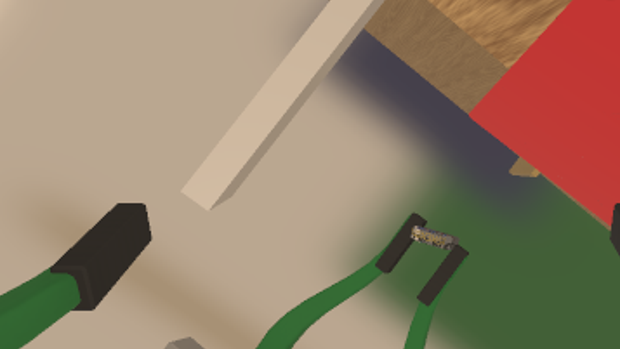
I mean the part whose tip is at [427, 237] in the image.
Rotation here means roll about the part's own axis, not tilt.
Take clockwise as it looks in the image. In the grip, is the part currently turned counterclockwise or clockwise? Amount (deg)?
Counterclockwise, 20°

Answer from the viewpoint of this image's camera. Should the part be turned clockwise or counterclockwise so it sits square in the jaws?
Clockwise
